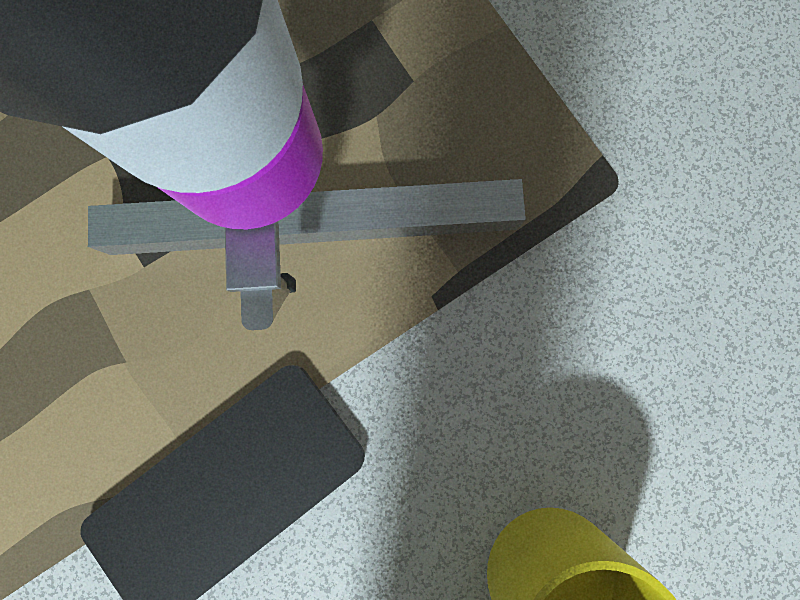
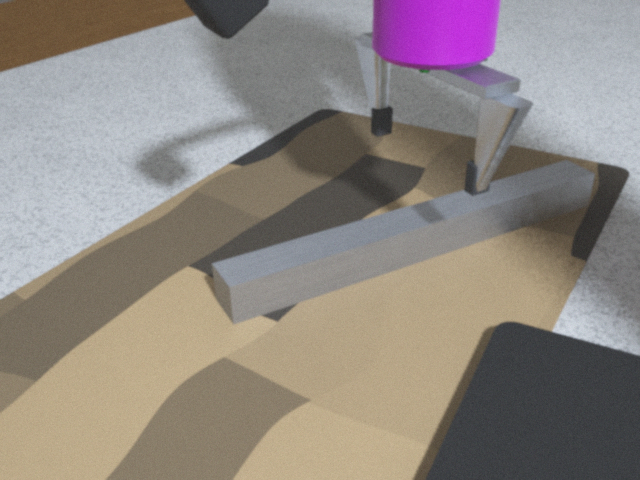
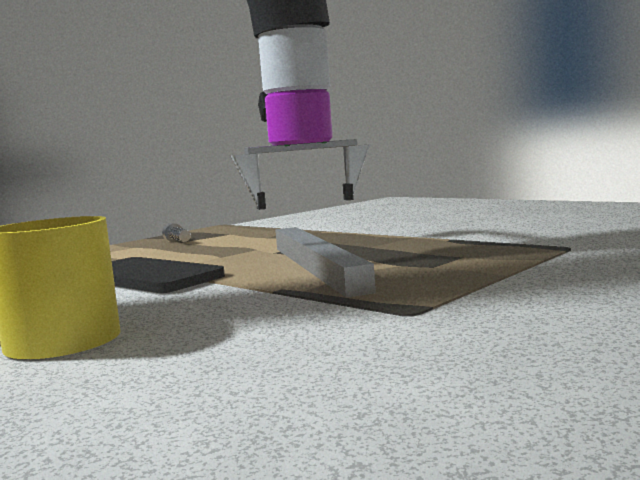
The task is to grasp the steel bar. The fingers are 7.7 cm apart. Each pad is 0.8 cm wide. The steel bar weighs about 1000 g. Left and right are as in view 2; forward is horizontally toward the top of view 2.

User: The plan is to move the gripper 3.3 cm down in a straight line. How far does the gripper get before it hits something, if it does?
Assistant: All the way
